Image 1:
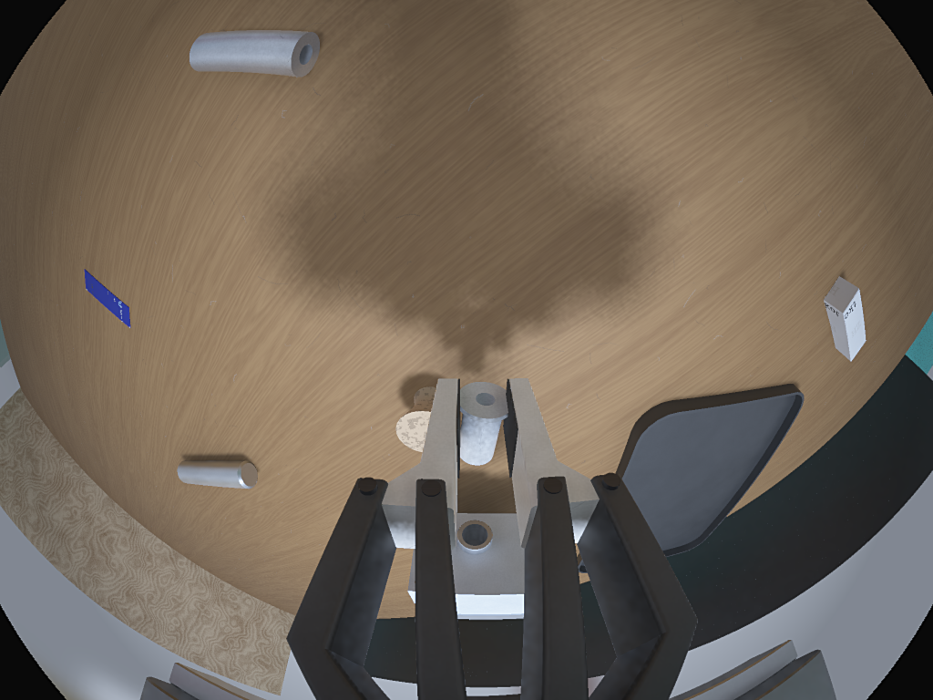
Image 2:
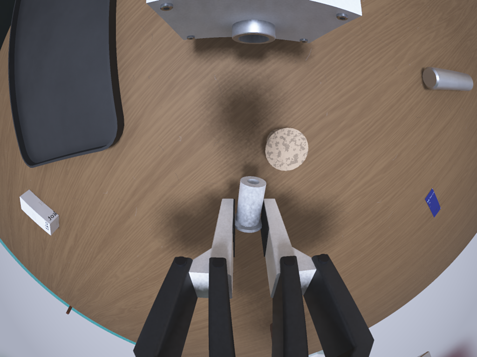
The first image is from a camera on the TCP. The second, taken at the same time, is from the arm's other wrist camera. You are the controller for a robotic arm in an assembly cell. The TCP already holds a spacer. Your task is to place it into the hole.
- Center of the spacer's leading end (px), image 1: (475, 451)
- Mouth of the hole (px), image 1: (474, 534)
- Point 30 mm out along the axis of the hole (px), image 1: (475, 509)
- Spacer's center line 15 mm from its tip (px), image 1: (480, 426)
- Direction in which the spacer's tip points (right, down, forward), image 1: [-0.10, 0.84, 0.54]
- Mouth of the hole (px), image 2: (253, 39)
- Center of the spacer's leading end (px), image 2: (253, 181)
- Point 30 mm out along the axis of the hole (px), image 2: (253, 97)
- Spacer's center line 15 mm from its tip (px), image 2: (249, 204)
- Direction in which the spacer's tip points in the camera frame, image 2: [0.10, -0.90, -0.42]
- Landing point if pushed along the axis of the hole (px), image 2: (255, 39)
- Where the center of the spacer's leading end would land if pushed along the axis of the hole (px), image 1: (473, 533)

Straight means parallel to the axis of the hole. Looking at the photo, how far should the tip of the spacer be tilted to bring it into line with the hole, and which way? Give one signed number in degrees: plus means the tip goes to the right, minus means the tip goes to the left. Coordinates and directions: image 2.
-6°

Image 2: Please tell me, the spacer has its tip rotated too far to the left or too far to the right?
Too far to the right.

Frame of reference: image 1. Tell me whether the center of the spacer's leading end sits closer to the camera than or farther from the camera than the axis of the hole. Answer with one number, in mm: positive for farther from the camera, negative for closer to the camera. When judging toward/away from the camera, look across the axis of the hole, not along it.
0.8

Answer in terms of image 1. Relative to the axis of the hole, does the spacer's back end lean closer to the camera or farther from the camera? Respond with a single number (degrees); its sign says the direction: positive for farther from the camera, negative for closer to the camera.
-1
